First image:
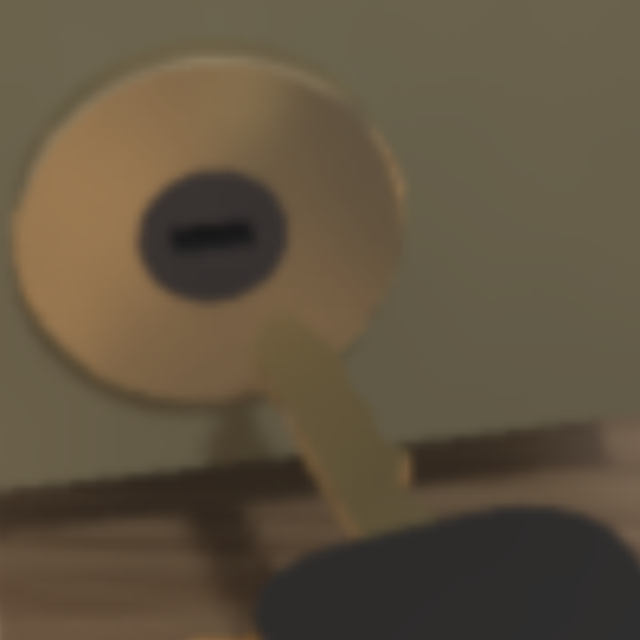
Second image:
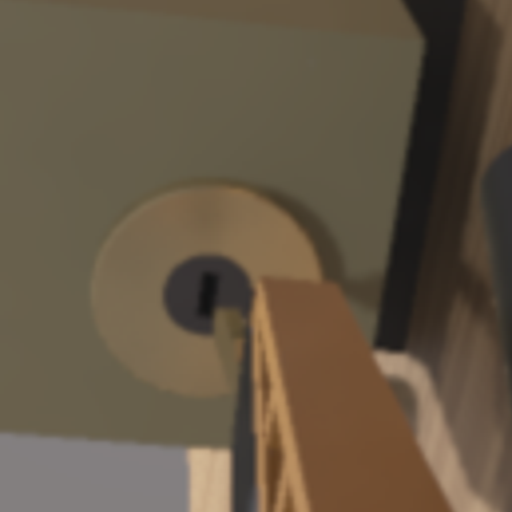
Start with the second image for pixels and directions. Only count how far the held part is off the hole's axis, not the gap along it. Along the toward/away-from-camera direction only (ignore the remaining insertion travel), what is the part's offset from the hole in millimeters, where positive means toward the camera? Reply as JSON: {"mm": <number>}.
{"mm": 4}
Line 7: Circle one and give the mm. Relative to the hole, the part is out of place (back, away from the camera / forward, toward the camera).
Forward, toward the camera, 4 mm
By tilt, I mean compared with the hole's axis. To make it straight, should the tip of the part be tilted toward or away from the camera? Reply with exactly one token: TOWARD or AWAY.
TOWARD
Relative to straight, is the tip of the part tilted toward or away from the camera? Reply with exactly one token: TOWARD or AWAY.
AWAY
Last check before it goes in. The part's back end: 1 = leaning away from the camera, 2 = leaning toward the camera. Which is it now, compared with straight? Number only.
2
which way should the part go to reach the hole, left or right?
left
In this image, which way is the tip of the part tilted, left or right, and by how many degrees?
Left, 4 degrees
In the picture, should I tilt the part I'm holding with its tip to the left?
No
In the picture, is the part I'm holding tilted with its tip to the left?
Yes
